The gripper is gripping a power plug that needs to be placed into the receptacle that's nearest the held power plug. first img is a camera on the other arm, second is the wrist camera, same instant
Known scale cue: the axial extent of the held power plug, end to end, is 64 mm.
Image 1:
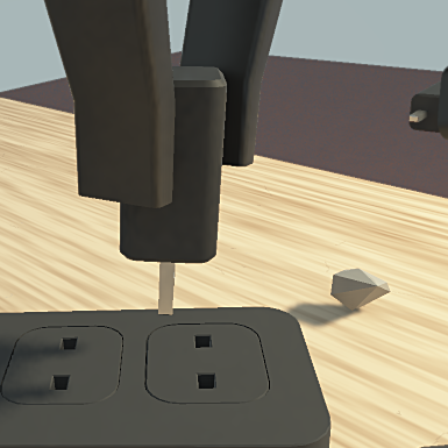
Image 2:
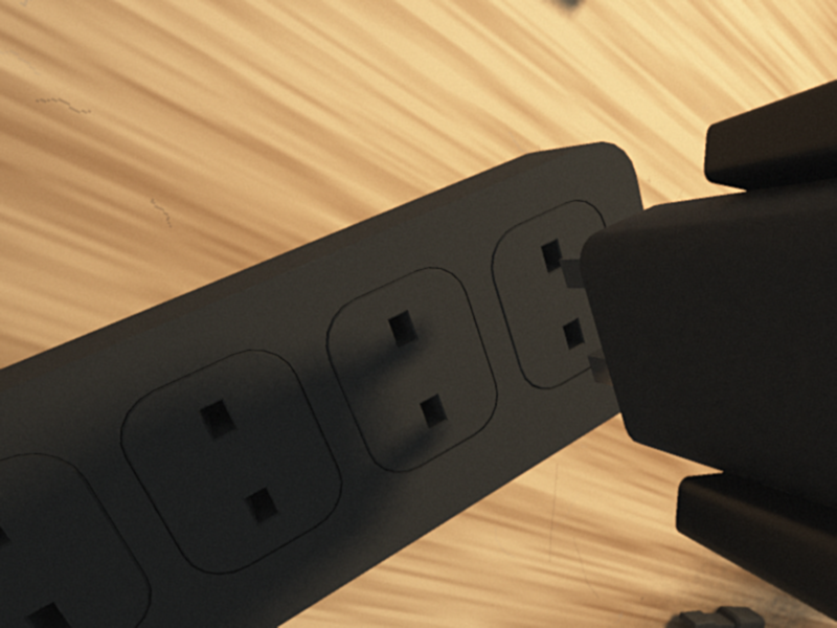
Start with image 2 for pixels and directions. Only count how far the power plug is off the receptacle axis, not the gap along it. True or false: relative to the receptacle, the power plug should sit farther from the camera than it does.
True

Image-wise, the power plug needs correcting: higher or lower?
Higher

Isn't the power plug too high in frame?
No

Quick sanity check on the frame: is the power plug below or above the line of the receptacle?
Below

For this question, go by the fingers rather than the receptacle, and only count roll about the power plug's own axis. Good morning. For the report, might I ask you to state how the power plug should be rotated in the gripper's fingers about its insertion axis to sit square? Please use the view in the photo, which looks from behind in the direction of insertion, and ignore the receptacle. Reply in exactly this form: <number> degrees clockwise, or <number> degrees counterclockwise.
26 degrees clockwise

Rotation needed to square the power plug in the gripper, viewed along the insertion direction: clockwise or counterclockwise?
Clockwise

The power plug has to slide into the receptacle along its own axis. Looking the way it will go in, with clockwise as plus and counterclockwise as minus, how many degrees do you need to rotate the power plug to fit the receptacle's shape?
-2°

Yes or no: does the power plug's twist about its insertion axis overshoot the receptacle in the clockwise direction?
Yes

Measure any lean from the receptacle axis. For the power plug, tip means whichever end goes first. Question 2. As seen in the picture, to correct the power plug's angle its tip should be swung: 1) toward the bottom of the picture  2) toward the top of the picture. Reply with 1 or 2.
2

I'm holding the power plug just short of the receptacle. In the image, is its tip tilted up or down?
Down
